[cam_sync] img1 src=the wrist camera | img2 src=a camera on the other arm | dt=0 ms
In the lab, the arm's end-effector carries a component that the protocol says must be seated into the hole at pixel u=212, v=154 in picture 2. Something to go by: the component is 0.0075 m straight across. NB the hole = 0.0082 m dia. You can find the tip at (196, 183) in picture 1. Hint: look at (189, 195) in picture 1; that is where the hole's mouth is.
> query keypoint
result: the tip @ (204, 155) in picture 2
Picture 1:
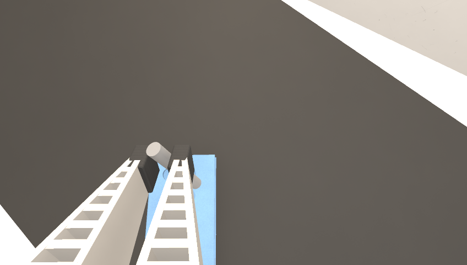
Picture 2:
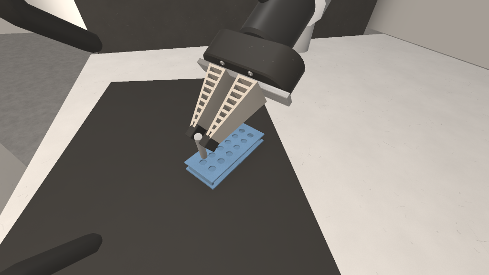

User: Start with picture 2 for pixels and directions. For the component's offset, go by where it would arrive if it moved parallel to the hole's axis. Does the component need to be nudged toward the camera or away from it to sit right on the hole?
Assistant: Away from it
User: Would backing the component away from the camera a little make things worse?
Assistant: No
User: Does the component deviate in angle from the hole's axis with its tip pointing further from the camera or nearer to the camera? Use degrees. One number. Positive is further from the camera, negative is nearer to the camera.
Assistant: 22
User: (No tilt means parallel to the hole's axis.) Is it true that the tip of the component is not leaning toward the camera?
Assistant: Yes
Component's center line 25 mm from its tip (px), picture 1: (178, 169)
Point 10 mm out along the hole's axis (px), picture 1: (185, 196)
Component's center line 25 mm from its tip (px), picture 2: (201, 147)
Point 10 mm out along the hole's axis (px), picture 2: (211, 149)
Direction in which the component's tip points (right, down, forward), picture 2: [-0.08, 0.43, 0.90]
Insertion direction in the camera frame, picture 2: [-0.04, 0.74, 0.68]
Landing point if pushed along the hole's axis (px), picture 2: (204, 156)
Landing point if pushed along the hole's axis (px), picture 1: (196, 183)
